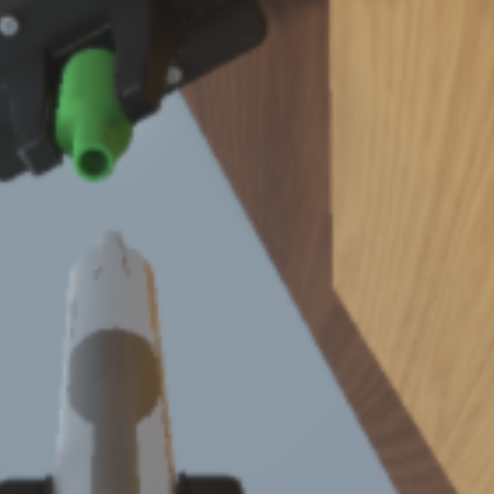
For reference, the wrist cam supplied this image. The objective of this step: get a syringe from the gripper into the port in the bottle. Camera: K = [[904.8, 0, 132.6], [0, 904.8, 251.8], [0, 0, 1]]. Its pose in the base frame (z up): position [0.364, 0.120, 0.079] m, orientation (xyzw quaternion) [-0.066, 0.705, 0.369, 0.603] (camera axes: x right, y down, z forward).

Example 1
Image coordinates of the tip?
(111, 240)
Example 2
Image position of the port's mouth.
(93, 162)
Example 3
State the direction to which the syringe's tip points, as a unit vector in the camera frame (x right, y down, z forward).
[-0.03, -0.44, 0.90]
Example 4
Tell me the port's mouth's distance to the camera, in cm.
18.7 cm
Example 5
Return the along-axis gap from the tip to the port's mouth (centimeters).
2.27
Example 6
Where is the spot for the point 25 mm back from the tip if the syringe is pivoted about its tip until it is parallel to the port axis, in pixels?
(112, 307)
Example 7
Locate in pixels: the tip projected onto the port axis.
(92, 206)
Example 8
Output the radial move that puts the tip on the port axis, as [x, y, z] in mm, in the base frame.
[1.7, -7.6, 0.3]
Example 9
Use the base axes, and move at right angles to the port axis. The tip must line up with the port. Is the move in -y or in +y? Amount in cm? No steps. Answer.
0.76 cm -y
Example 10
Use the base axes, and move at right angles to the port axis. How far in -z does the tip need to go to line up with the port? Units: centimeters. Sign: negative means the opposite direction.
-0.03
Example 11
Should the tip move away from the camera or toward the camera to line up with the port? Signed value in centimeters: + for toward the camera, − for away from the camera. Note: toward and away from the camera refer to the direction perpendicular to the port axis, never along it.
0.69
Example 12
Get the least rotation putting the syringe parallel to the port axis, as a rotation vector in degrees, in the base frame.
[0, 0, 0]
